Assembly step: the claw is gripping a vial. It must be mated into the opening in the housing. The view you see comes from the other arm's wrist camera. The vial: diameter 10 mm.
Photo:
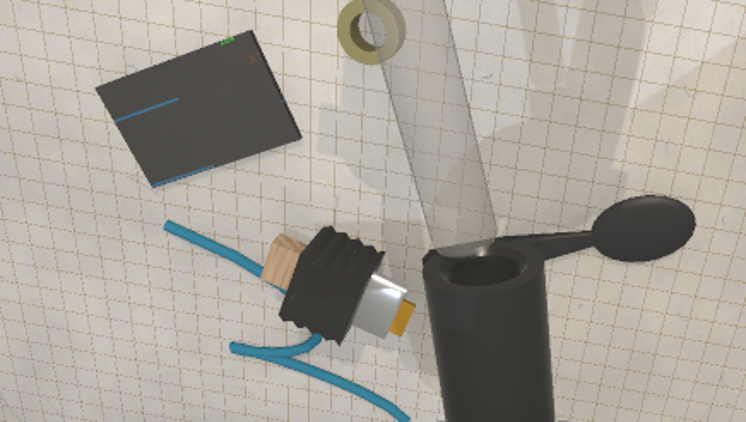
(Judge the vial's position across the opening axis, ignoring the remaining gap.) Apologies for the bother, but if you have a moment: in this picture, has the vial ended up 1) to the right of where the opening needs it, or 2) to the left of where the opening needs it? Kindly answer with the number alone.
2
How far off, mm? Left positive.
2 mm
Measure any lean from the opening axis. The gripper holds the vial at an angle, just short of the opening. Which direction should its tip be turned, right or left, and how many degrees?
Left, 7 degrees
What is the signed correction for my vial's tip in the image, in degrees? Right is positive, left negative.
-7°
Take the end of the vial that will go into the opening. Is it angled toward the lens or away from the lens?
Away from the lens
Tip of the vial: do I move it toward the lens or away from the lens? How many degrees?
Toward the lens, 4°
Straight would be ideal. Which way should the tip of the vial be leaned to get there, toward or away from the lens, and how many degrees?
Toward the lens, 4°
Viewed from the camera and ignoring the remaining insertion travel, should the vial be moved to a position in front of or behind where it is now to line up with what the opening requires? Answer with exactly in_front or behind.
in_front
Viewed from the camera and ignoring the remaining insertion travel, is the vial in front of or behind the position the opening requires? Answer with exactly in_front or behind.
behind
